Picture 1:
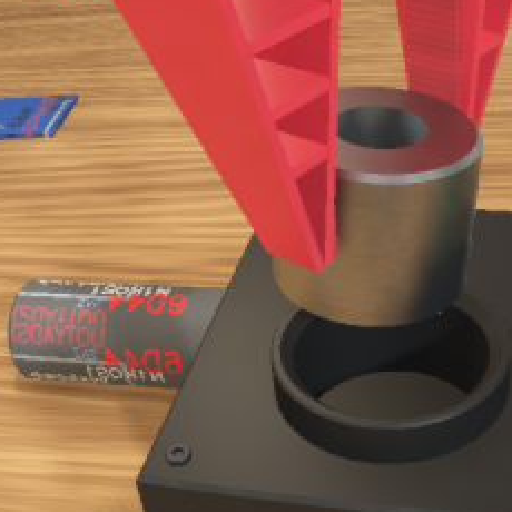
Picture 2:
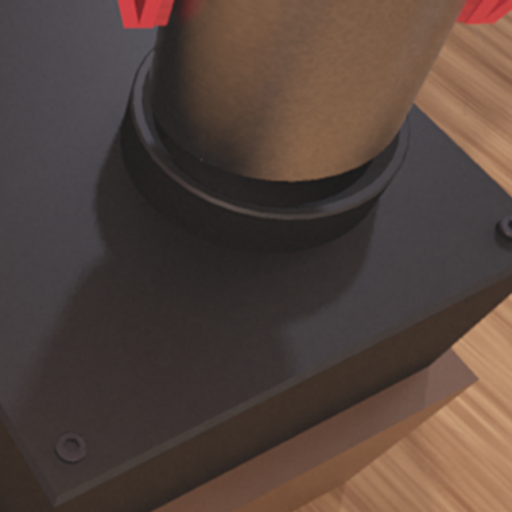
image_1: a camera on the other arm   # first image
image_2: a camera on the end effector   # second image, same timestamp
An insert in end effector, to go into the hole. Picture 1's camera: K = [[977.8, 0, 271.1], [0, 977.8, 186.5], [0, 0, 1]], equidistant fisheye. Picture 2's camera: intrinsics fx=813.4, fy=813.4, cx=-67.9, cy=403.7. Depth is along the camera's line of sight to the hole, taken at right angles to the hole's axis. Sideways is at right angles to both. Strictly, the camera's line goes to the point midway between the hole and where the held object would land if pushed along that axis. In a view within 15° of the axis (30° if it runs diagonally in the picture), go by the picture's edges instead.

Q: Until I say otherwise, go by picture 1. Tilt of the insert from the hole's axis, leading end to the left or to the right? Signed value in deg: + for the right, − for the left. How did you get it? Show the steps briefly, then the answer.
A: Leading end at (369, 267)
20 mm back along its center line: (377, 157)
If it were straight, that would be at (364, 158)
The difference has a component of 12.9 px to the right
At about 6.62 px/mm, that's 12.9 / 6.62 = 1.9 mm
Its upper end leans asin(1.9 / 20) = 5° that way, so its leading end points to the left
Final answer: -5

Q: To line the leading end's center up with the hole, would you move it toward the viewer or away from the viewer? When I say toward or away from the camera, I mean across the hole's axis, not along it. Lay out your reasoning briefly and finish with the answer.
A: Picture 1: leading end at (369, 267), hole at (391, 342)
Picture 2: leading end at (273, 90), hole at (269, 107)
Let g be the gap along the axis, d the offset away from picture 1's camera, and s the offset to the right in picture 1
s ≈ -3.0 mm
In picture 1 it looks 12.2 mm out along the axis: 0.77 g + 0.64 d + 0.01 s = 12.2
In picture 2 it looks 2.0 mm out along the axis: 0.75 g - 0.6 d + 0.28 s = 2.0
Solving: g = 9.7 mm, d = 7.4 mm
Final answer: toward

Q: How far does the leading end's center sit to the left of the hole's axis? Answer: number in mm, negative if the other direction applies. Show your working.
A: Leading end at (369, 267), hole at (391, 342)
Gap along the axis ≈ 9.7 mm
Pushed straight in, it lands at (371, 314)
Its miss has a component of 18.5 px to the left
Scale that way ≈ 6.09 px/mm
Offset = 18.5 / 6.09 = 3.0 mm
Final answer: 3.0

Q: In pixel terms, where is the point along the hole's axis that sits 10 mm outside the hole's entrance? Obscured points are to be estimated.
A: (389, 292)

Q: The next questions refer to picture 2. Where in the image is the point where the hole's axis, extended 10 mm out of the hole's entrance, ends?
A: (296, 49)

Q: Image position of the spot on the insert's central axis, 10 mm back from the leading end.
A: (296, 20)

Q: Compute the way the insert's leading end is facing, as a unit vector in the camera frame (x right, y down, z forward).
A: [0.09, 0.49, 0.87]

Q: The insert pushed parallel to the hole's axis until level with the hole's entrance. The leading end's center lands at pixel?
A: (248, 144)
